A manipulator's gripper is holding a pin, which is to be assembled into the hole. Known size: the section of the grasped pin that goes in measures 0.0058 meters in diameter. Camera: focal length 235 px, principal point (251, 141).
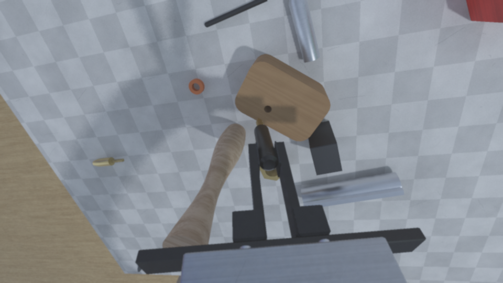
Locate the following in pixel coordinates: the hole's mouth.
(267, 109)
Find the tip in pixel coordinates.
(258, 118)
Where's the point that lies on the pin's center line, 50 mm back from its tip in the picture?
(265, 146)
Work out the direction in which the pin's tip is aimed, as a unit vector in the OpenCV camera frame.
[-0.07, -0.48, 0.87]
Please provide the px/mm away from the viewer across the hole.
1.1
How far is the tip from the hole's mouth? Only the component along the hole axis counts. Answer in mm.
5 mm
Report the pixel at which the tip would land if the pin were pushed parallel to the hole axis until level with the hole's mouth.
(259, 116)
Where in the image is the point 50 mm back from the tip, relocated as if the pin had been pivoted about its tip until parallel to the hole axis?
(250, 147)
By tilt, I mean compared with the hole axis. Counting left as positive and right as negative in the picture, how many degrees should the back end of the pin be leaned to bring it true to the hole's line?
12°
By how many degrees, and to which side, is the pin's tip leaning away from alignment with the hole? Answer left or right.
12 degrees, left
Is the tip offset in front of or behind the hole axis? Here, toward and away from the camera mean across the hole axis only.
Behind
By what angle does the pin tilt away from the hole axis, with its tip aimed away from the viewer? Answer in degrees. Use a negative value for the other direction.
3
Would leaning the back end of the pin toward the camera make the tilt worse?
Yes
